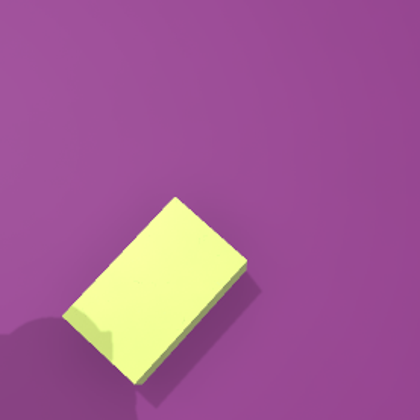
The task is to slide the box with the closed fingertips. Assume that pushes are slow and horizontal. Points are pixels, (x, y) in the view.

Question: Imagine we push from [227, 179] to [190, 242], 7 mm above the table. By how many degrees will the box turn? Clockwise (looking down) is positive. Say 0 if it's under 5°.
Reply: 0

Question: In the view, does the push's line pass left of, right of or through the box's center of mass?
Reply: Through it

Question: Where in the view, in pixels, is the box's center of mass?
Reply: [158, 292]
